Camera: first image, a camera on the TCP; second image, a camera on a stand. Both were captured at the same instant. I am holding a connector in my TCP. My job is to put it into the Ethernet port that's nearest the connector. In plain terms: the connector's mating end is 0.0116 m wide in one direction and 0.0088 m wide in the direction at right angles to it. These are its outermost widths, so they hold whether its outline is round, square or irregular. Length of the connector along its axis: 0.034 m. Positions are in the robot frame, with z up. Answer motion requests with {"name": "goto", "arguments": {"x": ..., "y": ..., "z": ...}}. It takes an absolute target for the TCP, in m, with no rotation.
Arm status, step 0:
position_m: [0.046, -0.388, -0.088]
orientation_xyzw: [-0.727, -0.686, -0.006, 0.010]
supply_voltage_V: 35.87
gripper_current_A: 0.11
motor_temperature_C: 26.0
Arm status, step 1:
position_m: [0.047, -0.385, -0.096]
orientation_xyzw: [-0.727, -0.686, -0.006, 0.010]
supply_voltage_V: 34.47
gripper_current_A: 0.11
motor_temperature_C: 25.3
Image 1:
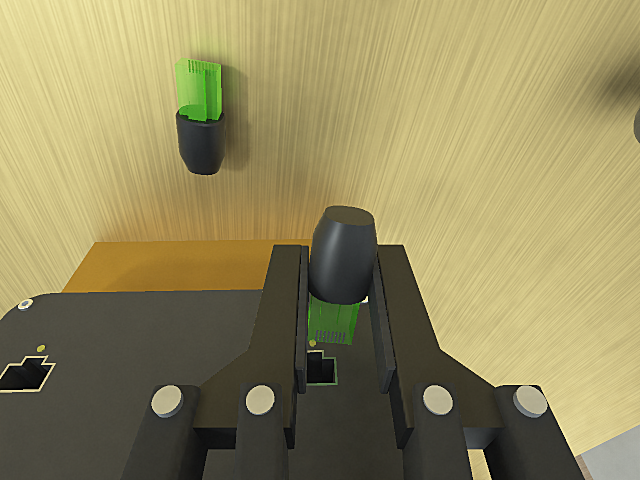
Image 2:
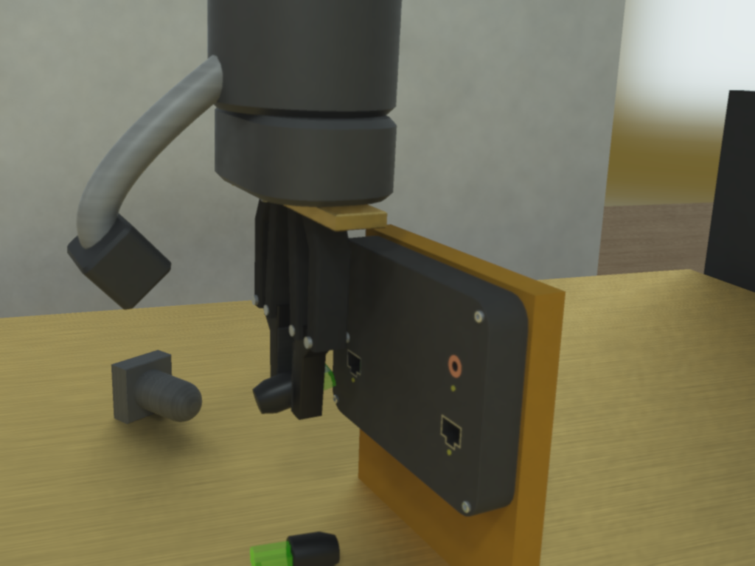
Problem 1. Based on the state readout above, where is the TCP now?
[0.047, -0.385, -0.096]
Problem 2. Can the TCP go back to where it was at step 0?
{"name": "goto", "arguments": {"x": 0.046, "y": -0.388, "z": -0.088}}
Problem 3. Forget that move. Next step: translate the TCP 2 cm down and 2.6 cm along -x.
{"name": "goto", "arguments": {"x": 0.021, "y": -0.385, "z": -0.116}}
